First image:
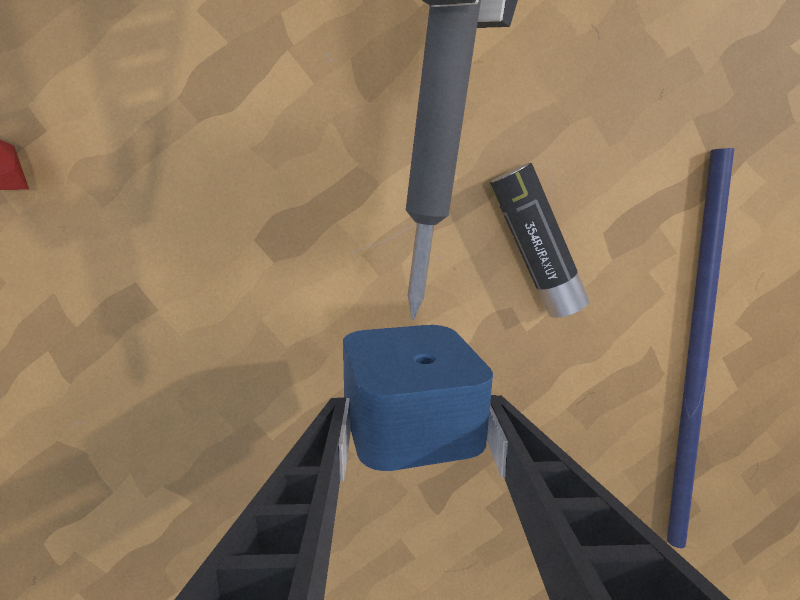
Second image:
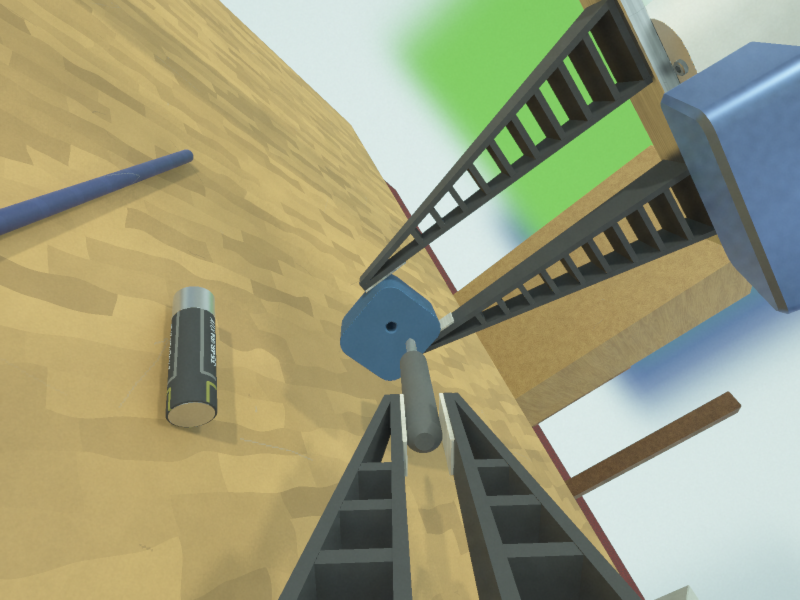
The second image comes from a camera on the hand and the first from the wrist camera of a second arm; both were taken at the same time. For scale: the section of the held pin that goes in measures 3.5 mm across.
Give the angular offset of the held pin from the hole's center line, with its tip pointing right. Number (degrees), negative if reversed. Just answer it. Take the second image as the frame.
+2

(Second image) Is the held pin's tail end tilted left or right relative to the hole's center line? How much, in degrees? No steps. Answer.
Left, 2°

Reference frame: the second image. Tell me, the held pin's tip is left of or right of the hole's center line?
Right

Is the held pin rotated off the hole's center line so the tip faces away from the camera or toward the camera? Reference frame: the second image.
Away
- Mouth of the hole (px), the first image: x=424, y=358
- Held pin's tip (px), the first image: x=412, y=319
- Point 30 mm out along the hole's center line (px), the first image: x=429, y=227
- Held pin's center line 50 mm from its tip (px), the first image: x=448, y=53
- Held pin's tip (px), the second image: x=409, y=338
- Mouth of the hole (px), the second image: x=391, y=327
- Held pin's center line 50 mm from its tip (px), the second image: x=419, y=406
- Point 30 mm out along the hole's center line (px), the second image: x=397, y=364
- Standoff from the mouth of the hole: 11.6 mm
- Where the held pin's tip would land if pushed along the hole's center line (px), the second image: x=406, y=326
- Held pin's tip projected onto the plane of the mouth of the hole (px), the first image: x=411, y=368

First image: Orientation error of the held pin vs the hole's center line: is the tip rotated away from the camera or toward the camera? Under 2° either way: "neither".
neither

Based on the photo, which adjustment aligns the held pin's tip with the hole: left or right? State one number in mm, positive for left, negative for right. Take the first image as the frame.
-2.9

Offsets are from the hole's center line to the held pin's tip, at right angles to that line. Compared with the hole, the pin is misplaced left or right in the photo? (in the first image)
Left

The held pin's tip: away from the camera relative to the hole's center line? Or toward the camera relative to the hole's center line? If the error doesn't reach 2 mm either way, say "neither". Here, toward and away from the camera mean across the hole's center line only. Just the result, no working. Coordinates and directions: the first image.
Toward

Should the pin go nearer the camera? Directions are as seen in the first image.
No
